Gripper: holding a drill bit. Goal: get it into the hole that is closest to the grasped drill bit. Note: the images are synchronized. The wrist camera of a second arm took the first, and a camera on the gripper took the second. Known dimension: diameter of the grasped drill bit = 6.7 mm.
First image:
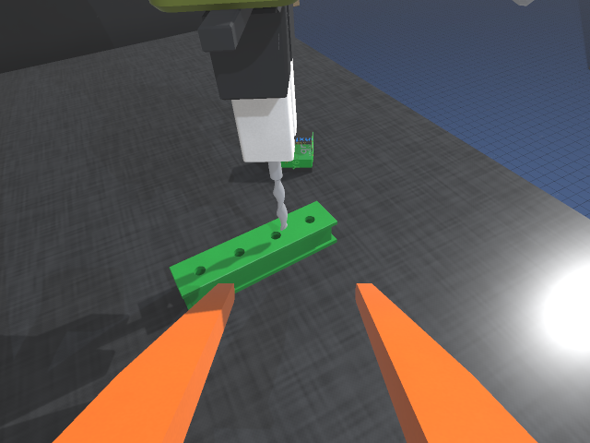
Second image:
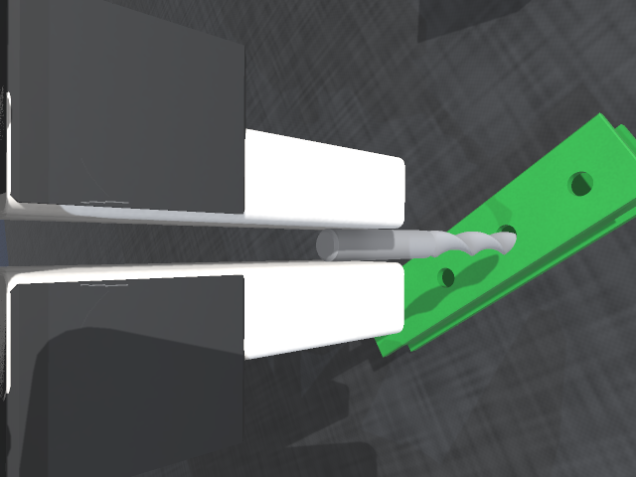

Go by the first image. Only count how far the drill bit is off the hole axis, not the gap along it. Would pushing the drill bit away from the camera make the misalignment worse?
No
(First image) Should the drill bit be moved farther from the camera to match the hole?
Yes
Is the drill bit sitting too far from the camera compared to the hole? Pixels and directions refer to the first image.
No
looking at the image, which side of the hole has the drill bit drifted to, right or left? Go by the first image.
right
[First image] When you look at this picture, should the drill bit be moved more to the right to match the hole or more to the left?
left
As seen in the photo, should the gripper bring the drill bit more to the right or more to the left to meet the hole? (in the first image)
It should bring it more to the left.
